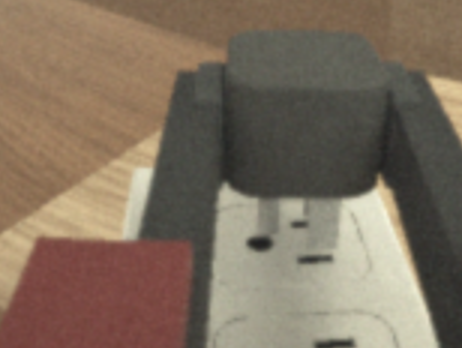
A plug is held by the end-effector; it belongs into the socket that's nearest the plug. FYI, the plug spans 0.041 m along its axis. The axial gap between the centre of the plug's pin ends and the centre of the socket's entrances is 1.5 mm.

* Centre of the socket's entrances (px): (287, 242)
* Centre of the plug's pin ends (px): (295, 231)
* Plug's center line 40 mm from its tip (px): (303, 56)
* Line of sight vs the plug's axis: 56 deg
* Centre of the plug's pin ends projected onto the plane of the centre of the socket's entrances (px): (295, 237)
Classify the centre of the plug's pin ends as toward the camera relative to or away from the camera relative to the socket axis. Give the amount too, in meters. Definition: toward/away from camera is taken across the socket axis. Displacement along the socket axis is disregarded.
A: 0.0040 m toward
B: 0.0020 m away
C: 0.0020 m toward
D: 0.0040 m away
B
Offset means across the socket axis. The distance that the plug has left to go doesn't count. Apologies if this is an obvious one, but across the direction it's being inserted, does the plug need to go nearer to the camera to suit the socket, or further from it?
nearer
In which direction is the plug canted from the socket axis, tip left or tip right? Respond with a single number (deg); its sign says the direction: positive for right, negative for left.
0
